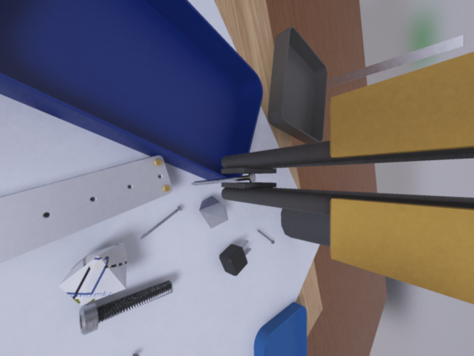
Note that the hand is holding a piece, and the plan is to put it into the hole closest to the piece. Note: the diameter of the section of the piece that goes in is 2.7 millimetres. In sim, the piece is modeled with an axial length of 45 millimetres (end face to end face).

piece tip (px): (191, 184)
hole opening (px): (160, 176)
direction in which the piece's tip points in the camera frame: [-0.83, 0.09, 0.56]
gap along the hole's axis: 57.2 mm
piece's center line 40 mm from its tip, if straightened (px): (234, 185)
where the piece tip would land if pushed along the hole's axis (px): (153, 182)
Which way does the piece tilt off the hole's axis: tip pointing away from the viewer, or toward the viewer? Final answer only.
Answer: toward
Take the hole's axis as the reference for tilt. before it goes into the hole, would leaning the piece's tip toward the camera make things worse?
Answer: yes
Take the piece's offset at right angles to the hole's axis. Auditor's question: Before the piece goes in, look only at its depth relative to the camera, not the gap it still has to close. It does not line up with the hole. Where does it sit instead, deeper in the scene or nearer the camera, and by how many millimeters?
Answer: Nearer the camera, 5.5 mm
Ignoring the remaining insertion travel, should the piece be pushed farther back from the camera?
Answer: Yes.
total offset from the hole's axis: 7.6 mm
